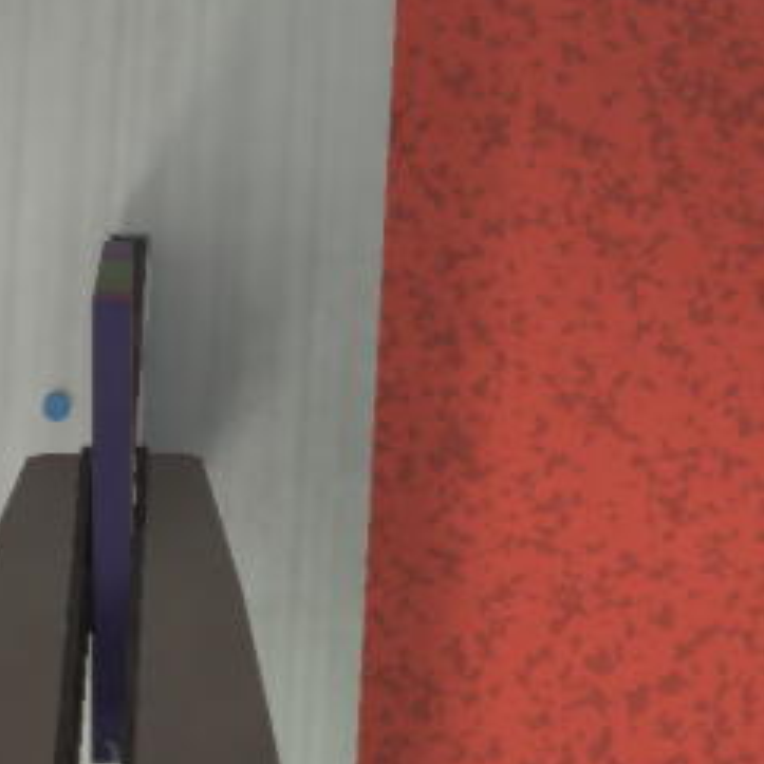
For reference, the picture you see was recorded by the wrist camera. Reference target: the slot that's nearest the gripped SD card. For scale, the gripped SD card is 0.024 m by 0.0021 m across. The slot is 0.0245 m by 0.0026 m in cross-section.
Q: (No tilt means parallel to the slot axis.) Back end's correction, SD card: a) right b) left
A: b
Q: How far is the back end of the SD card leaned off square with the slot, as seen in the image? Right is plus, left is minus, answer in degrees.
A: 2.3°
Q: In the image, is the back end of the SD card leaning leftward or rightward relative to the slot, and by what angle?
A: Rightward, 2.3°
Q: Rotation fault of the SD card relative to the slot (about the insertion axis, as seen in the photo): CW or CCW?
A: CCW
